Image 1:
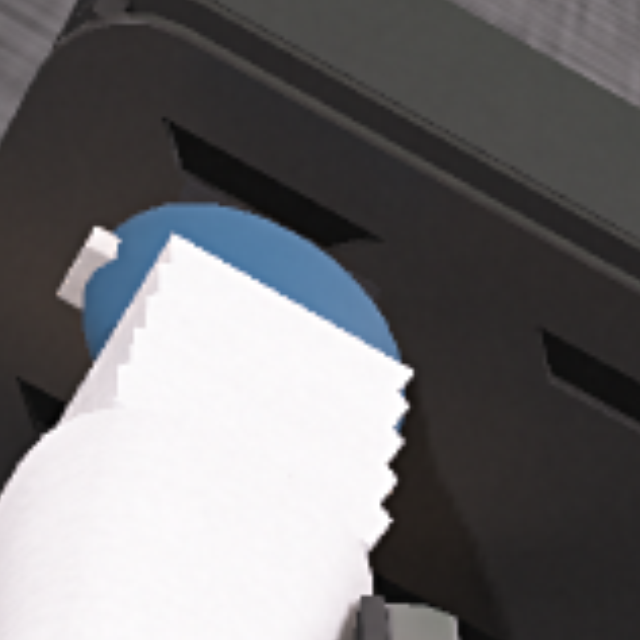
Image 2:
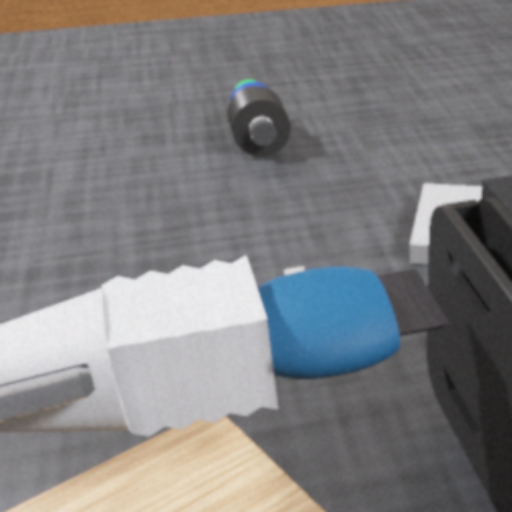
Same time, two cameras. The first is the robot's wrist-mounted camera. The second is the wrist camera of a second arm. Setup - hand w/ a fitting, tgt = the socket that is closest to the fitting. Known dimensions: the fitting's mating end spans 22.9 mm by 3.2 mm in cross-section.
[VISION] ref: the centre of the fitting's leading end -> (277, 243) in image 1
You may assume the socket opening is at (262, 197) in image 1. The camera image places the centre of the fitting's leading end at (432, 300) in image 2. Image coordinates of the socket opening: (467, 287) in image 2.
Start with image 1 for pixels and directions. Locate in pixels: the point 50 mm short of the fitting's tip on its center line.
(209, 465)
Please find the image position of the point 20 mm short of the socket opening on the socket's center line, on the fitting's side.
(238, 269)
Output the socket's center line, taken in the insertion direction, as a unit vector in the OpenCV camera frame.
[0.18, -0.43, 0.89]
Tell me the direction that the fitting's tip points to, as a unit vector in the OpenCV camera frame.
[0.18, -0.43, 0.89]
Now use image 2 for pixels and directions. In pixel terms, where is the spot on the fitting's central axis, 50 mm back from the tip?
(209, 341)
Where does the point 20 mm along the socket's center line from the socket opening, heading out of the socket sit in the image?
(384, 302)
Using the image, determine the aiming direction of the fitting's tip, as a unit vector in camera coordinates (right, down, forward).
[0.95, -0.19, 0.23]
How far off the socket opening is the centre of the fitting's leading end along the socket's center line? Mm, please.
10 mm
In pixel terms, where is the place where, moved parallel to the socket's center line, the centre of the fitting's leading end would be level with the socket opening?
(471, 293)
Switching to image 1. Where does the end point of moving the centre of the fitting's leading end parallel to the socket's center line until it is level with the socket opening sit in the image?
(287, 209)
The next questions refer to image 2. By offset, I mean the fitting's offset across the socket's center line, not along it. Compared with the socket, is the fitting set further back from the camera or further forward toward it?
Further forward
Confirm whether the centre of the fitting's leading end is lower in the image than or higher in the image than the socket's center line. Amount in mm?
lower, 2 mm
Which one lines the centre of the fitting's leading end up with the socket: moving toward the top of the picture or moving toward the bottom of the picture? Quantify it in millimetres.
up, 2 mm
